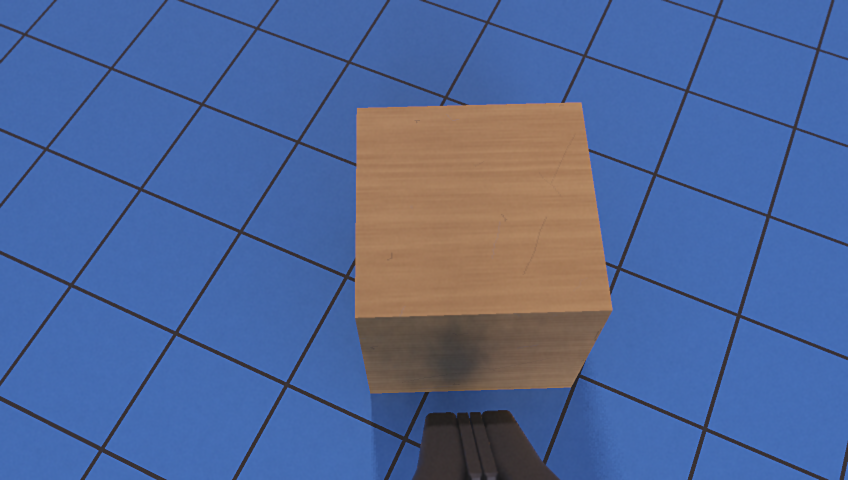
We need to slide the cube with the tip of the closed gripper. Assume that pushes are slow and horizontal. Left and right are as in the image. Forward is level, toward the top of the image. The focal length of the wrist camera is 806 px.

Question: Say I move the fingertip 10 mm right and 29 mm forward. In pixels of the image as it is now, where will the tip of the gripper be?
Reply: [516, 322]

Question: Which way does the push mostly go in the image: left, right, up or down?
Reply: up

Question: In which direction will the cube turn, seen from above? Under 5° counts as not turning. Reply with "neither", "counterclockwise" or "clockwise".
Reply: counterclockwise

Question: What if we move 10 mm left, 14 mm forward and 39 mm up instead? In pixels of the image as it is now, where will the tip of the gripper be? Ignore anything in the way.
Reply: [418, 321]

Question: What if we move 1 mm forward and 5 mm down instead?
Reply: [468, 464]

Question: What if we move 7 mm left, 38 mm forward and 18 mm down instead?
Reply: [430, 314]
